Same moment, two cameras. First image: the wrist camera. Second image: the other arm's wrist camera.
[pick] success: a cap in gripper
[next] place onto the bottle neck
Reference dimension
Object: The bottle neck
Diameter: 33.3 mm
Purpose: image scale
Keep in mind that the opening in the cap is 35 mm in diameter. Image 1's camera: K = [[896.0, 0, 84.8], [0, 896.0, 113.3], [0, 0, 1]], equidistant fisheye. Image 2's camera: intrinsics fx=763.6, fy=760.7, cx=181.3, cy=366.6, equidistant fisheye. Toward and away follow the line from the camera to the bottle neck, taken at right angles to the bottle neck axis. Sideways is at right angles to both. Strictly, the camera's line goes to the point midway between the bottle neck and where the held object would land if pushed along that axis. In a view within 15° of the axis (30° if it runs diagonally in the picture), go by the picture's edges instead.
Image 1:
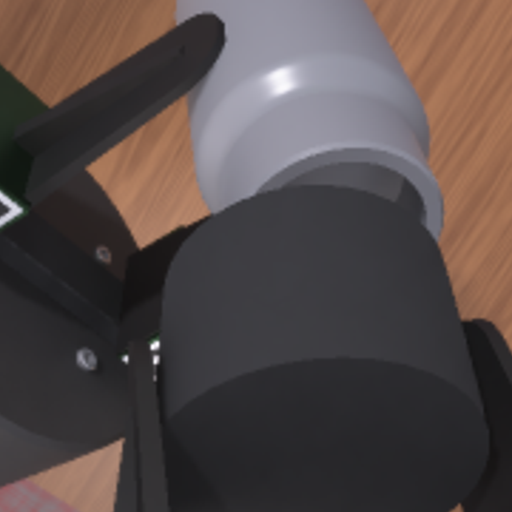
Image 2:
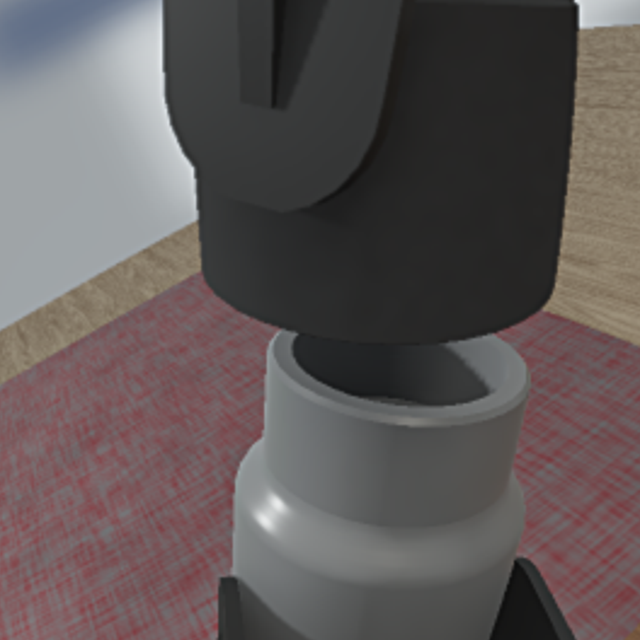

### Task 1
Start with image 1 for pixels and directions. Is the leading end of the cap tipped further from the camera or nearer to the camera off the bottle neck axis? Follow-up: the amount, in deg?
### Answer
2° further

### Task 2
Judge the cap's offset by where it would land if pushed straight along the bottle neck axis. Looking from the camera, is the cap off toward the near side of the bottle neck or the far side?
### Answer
Near side

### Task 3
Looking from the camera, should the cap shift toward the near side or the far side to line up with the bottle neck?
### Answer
Far side
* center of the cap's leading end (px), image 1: (306, 299)
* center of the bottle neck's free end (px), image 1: (339, 237)
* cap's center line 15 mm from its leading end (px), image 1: (313, 382)
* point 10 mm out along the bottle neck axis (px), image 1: (353, 282)
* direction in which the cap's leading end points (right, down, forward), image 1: [0.13, -0.52, 0.85]
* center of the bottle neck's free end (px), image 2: (400, 353)
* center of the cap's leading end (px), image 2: (378, 261)
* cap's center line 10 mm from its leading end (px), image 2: (380, 173)
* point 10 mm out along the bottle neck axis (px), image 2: (409, 277)
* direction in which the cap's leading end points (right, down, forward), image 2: [0.08, 0.86, 0.50]
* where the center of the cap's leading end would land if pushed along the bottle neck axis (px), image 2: (368, 373)
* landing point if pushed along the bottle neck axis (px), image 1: (290, 235)
